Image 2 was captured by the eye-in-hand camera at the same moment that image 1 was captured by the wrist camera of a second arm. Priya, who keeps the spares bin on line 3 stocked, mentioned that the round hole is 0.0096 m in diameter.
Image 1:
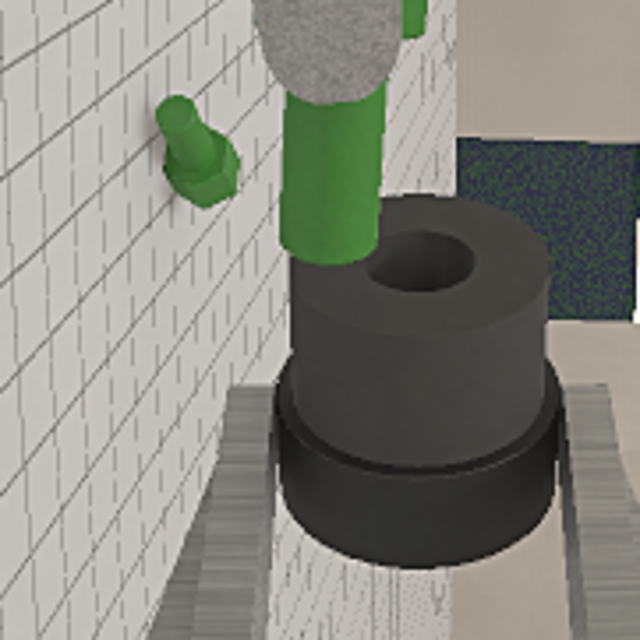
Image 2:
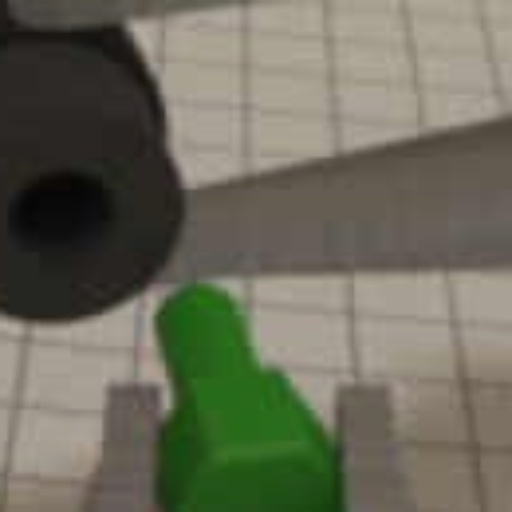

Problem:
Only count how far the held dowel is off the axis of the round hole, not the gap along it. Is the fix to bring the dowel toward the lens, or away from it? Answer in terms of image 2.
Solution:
Toward the lens, 9.6 mm.

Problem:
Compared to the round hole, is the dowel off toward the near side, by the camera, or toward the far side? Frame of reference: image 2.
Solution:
Toward the far side, 9.6 mm.

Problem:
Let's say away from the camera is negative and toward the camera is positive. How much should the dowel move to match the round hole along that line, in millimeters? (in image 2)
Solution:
+9.6 mm

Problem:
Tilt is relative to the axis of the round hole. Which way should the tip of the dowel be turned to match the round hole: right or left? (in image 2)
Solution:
Left

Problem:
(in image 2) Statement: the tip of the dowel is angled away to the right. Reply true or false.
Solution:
true

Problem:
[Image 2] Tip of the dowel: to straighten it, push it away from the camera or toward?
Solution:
Toward

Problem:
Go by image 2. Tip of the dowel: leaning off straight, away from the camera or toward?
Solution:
Away

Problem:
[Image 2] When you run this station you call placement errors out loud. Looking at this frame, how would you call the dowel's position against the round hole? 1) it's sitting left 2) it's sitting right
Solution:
2

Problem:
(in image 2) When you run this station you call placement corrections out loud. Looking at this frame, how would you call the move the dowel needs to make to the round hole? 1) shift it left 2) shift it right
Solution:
1

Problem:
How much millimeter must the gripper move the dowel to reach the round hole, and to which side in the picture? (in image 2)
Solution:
7.6 mm to the left
